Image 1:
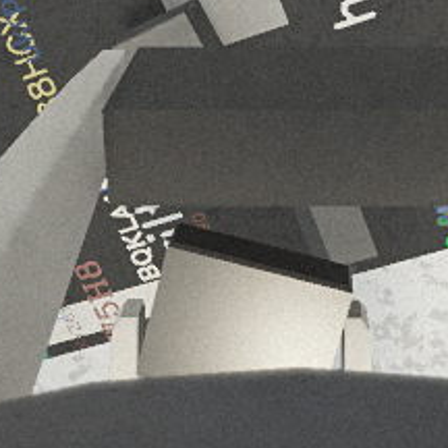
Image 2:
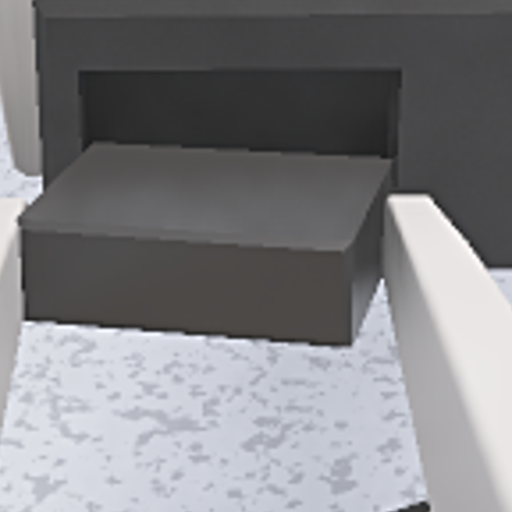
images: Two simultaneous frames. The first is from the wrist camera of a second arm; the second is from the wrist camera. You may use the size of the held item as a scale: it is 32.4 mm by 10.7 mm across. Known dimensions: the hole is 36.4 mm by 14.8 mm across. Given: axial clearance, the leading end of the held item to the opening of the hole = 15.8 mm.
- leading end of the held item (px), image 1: [263, 253]
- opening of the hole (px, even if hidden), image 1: [262, 171]
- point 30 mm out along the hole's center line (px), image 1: [264, 328]
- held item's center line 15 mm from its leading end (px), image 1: [242, 331]
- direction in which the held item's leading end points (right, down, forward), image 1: [0.25, -0.95, -0.20]
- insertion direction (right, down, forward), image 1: [0.00, -0.95, -0.30]
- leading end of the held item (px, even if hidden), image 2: [242, 195]
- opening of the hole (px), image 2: [239, 129]
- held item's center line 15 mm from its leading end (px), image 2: [207, 245]
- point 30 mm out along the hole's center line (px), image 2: [246, 246]
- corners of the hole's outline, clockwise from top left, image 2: [78, 70], [401, 68], [395, 186], [83, 189]
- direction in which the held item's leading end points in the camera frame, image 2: [0.27, -0.37, 0.89]
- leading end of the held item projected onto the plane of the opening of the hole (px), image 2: [238, 137]
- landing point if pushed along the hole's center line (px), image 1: [262, 169]

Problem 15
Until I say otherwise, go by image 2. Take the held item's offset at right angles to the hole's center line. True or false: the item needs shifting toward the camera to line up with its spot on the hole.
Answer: True

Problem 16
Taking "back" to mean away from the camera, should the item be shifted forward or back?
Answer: forward

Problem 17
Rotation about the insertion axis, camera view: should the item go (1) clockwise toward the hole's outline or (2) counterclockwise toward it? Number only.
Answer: 1

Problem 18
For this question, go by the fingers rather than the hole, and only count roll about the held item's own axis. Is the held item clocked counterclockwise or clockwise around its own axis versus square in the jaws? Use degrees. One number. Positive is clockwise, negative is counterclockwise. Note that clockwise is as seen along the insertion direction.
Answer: -1

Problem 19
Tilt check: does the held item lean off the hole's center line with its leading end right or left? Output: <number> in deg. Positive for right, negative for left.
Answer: 14

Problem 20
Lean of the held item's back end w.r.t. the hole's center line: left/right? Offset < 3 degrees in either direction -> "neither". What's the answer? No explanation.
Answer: left

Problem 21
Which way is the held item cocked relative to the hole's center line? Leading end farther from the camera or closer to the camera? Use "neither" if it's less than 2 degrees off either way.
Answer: farther

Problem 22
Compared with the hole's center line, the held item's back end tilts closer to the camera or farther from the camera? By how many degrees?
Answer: 6 degrees closer
